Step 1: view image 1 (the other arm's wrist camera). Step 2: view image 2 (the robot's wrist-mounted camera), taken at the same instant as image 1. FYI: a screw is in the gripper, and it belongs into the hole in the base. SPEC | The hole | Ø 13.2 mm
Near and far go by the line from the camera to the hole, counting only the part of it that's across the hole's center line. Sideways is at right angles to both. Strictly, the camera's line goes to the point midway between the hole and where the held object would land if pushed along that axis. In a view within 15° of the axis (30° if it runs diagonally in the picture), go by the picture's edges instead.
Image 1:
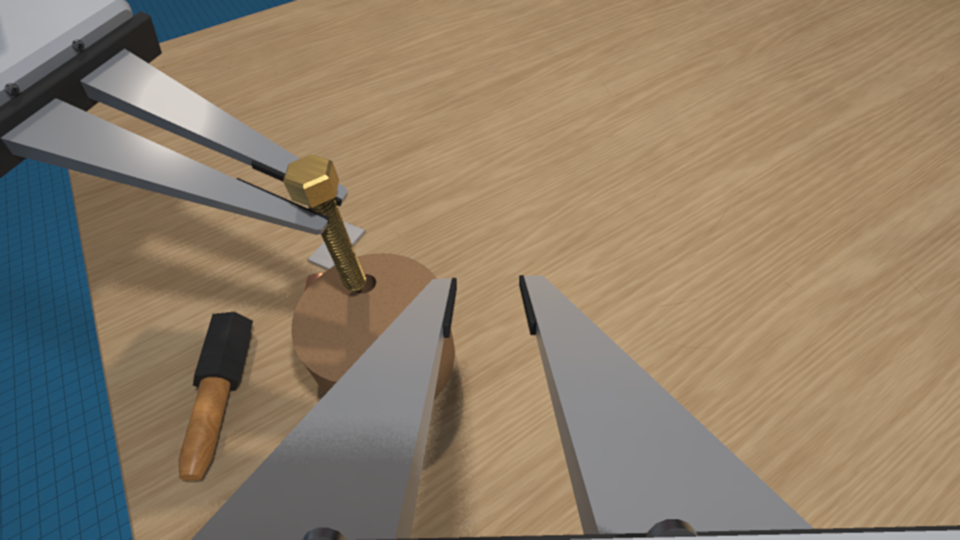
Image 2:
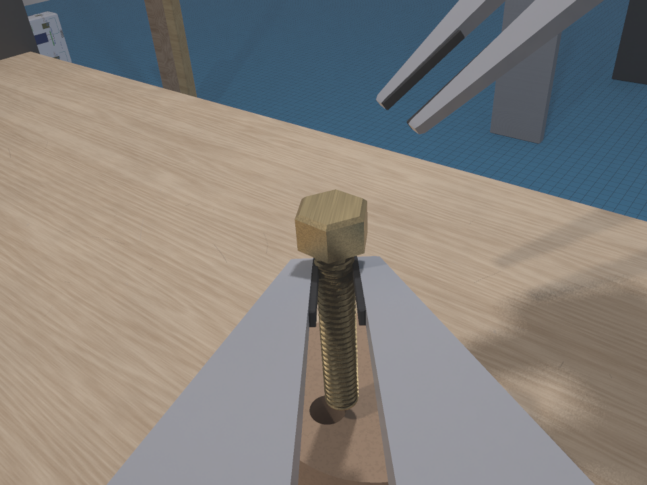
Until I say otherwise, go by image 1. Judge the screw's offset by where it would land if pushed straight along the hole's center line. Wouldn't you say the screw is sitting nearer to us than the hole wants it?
Yes
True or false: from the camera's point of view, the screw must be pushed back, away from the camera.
True
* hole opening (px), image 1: (364, 283)
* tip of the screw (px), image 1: (355, 283)
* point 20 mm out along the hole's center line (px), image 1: (355, 260)
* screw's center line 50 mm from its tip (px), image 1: (327, 217)
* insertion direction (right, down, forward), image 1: [0.06, 0.63, 0.78]
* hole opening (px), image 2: (327, 409)
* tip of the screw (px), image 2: (341, 398)
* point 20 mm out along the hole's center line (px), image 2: (324, 370)
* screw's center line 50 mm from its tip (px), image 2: (335, 286)
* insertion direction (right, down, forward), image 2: [0.05, 0.82, 0.57]
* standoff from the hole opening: 7.1 mm
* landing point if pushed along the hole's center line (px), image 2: (342, 411)
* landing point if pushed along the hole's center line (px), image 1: (358, 290)
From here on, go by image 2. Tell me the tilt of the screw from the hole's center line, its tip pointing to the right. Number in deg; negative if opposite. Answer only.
0.0
